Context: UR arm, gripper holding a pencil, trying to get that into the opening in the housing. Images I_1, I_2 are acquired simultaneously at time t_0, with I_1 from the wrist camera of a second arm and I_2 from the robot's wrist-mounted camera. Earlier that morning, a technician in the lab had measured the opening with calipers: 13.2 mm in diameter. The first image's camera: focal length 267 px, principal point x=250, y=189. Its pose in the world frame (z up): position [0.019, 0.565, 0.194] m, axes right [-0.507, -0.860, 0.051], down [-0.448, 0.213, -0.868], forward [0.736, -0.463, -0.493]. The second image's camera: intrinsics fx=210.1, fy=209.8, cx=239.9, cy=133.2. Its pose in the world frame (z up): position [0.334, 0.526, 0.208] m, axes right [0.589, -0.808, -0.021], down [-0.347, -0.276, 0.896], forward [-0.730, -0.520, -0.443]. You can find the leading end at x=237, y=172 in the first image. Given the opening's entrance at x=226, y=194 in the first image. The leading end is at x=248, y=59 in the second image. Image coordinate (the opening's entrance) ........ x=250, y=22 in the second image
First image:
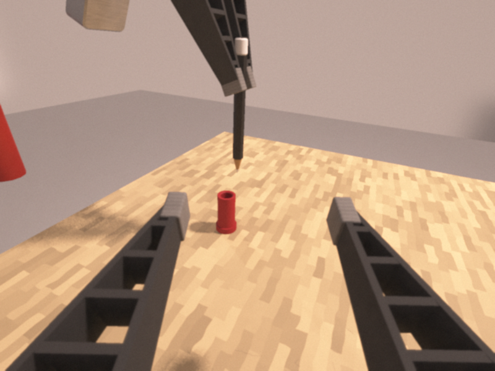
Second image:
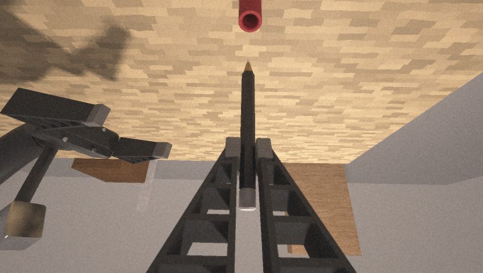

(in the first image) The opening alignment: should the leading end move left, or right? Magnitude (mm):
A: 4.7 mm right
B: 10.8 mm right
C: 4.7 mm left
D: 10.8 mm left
D
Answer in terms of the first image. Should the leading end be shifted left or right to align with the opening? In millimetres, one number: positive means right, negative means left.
-10.8
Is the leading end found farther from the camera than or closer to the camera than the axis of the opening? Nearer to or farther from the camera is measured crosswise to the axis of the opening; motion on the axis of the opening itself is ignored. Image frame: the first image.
closer
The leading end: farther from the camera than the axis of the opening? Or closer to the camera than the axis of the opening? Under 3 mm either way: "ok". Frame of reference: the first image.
closer
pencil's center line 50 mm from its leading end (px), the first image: x=238, y=123
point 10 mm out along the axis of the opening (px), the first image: x=226, y=186
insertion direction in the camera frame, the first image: [-0.05, 0.87, 0.49]
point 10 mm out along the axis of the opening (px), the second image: x=250, y=30
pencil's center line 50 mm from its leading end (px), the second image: x=247, y=110
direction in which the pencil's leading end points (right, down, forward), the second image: [0.02, -0.90, 0.44]
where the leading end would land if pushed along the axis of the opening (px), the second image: x=248, y=34
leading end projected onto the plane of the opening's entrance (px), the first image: x=236, y=198
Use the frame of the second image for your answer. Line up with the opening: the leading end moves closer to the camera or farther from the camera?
closer
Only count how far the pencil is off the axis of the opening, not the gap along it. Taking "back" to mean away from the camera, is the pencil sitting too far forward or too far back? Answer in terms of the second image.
too far back
